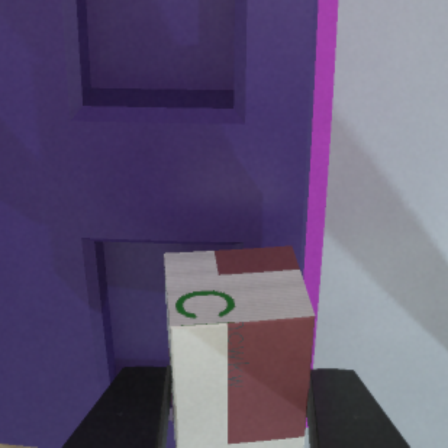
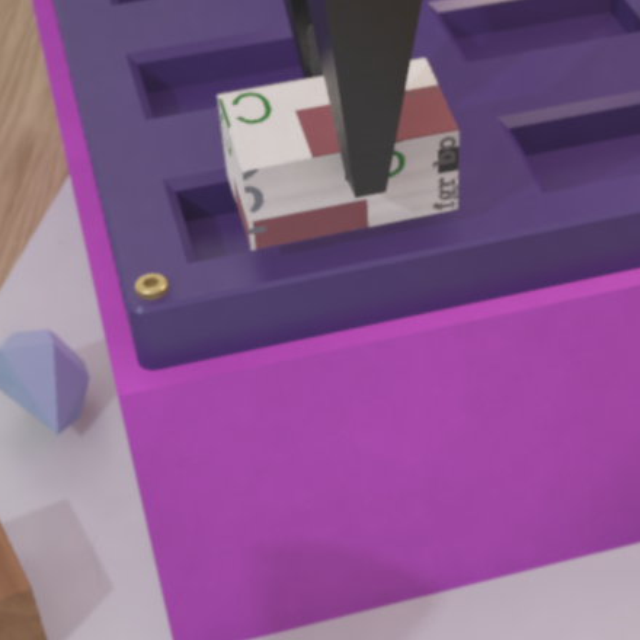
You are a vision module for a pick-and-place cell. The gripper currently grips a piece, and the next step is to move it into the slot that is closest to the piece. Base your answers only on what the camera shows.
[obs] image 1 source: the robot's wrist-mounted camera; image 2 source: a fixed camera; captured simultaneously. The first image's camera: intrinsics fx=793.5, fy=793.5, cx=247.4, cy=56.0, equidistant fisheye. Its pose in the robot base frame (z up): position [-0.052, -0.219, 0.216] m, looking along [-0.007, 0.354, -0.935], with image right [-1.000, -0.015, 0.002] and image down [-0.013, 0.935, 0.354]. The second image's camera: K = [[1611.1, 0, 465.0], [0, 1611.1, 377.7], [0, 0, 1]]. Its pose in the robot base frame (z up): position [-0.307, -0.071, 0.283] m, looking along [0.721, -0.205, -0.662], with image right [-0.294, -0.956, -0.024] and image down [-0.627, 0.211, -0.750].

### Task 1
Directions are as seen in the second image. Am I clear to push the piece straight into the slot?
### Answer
No. Swing the piece's back end 8° away from the camera, pivoting on its leading end. Shift the piece 10 mm left and 11 mm away from the camera. Then guide it straight in.
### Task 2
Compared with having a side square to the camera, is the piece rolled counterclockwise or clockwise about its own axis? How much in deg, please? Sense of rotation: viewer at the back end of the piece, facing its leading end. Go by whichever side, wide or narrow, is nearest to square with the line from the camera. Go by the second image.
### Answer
12° counterclockwise
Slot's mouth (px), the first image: x=166, y=339
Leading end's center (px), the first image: x=228, y=337
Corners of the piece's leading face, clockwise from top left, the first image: x=163, y=252, x=291, y=244, x=282, y=406, x=172, y=415
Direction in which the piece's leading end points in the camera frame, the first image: [-0.14, -0.35, 0.93]
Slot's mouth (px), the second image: x=293, y=197
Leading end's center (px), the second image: x=341, y=192
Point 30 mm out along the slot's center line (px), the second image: x=278, y=68
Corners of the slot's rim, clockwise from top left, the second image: x=173, y=183, x=382, y=144, x=416, y=212, x=195, y=255
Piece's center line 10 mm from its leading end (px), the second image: x=339, y=153
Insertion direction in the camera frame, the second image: [0.02, 0.75, 0.66]
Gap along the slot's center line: 8 mm
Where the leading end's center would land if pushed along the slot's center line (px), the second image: x=344, y=224
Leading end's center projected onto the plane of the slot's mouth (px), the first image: x=228, y=311
